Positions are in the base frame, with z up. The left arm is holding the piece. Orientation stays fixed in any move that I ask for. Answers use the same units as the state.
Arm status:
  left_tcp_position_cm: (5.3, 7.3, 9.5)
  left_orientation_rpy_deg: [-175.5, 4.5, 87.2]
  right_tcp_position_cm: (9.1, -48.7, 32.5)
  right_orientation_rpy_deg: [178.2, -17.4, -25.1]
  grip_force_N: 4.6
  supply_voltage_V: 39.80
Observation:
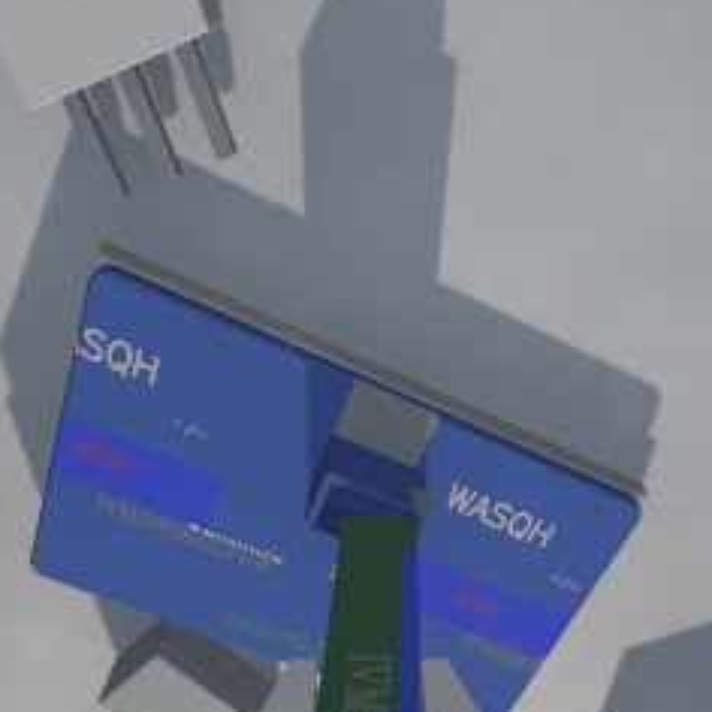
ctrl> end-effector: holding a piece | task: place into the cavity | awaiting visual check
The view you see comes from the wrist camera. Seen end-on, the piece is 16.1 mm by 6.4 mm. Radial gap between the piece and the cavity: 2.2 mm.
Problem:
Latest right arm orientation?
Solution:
[178.2, -17.4, -25.1]
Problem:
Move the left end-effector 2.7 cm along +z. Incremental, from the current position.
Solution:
(0.0, 0.0, 2.7)
